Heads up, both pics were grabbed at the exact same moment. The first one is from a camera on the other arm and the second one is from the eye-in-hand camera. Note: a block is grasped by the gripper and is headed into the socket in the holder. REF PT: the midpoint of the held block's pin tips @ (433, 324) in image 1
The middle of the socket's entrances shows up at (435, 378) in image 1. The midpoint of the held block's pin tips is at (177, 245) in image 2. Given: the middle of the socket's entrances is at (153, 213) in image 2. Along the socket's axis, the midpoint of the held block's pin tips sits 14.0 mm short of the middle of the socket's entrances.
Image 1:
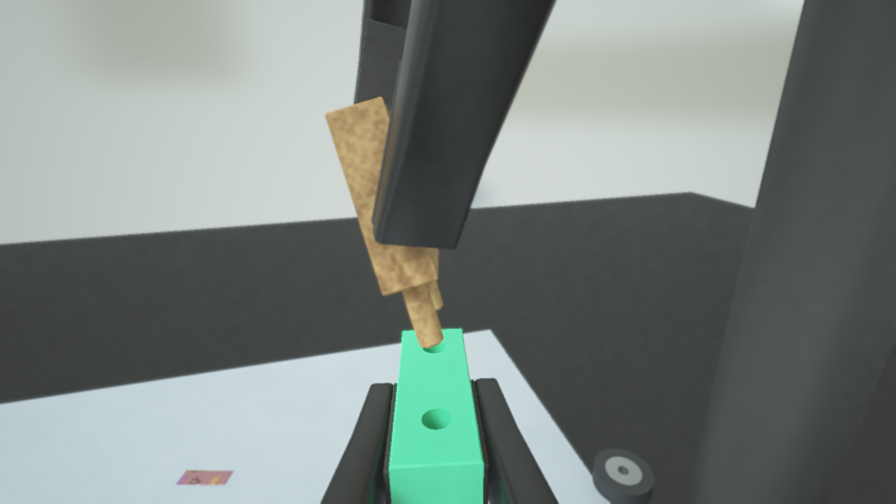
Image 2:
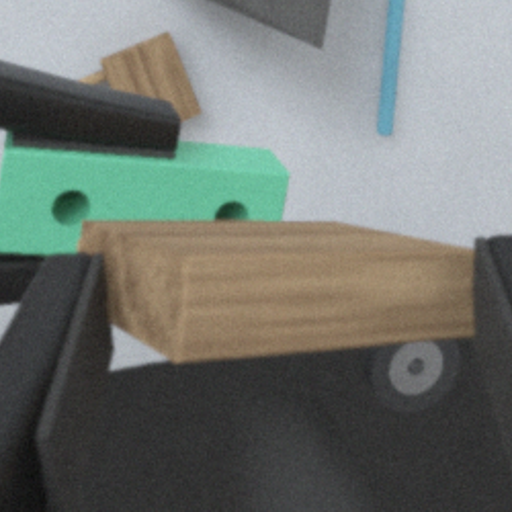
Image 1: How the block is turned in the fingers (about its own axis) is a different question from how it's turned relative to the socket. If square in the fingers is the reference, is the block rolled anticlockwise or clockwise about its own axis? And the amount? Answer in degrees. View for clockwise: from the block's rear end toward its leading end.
6 degrees clockwise

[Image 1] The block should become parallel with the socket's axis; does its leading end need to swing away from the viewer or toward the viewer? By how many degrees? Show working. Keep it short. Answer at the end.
If it were straight, the block would be seen about 61° from end-on
It's seen about 75° from end-on
Its rear end leans 75 - 61 = 14° away from the viewer, so its leading end points toward the viewer
So: 14 degrees away

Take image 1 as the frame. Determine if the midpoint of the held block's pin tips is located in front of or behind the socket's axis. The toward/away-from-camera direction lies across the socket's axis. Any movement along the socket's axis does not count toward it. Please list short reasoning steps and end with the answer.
Image 1: leading end at (433, 324), socket at (435, 378)
Image 2: leading end at (177, 245), socket at (153, 213)
Let g be the gap along the axis, d the offset away from image 1's camera, and s the offset to the right in image 1
s ≈ 0.0 mm
In image 1 it looks 12.6 mm out along the axis: 0.81 g + 0.59 d = 12.6
In image 2 it looks 2.0 mm across the axis (right is positive): 0.89 d - 0.46 s = 2.0
Solving: g = 13.9 mm, d = 2.2 mm
So: Behind
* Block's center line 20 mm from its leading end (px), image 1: (409, 246)
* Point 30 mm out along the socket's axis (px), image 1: (431, 266)
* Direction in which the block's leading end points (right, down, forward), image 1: [0.28, 0.95, 0.11]
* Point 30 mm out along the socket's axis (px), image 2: (179, 287)
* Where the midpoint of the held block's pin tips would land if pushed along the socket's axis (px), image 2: (165, 214)
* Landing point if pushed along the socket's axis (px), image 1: (434, 372)

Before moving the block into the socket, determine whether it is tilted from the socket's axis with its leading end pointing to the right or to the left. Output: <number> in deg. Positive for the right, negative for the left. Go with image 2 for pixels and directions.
-19
